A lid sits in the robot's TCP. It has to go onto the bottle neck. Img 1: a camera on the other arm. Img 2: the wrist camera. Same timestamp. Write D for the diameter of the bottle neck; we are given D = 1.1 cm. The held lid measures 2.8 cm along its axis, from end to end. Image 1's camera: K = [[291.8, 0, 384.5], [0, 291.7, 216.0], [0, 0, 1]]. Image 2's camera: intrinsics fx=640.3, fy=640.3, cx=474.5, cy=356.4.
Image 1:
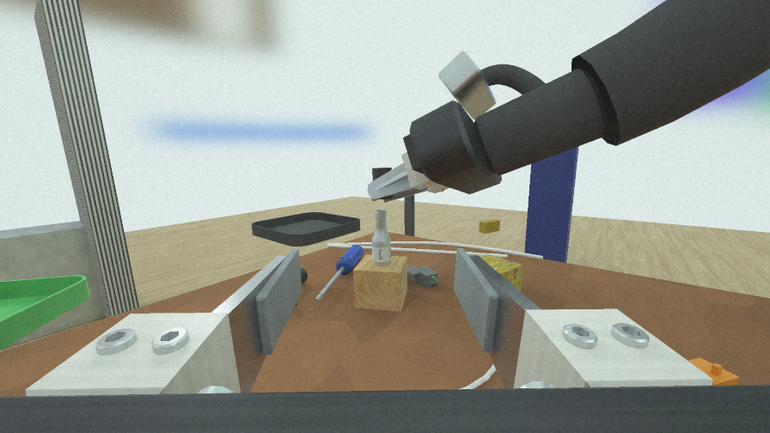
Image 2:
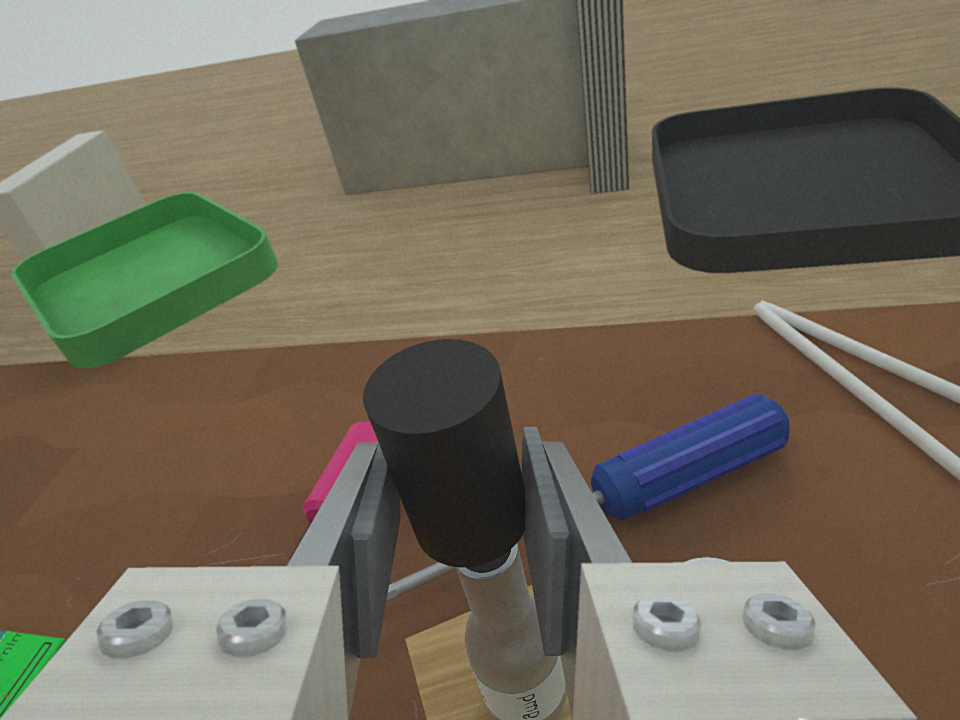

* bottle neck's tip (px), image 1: (380, 210)
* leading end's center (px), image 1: (382, 198)
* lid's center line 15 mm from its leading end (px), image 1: (382, 181)
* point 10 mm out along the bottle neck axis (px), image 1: (380, 200)
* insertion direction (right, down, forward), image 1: [0.02, 0.98, 0.19]
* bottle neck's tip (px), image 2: (484, 548)
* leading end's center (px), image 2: (471, 517)
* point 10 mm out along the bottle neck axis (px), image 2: (473, 511)
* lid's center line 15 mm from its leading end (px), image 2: (451, 450)
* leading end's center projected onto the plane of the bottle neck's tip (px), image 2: (484, 561)
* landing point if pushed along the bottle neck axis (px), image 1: (382, 210)

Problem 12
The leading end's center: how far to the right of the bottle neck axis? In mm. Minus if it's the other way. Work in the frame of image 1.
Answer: +2

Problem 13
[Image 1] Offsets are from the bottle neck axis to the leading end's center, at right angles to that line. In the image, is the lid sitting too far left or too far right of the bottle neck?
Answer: Right

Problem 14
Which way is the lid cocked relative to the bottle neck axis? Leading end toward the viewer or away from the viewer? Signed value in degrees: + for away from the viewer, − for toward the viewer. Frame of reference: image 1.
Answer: 0

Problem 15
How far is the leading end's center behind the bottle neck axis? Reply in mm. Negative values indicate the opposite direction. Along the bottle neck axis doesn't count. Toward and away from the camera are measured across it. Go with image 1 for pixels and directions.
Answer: -1

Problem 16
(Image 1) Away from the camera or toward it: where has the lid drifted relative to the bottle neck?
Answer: Toward it

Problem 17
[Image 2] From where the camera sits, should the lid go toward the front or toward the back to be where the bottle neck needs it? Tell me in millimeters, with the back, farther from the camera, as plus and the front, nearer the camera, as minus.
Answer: +2 mm

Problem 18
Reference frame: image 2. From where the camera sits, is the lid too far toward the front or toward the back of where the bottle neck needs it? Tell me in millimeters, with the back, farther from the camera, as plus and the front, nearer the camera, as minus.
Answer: -2 mm
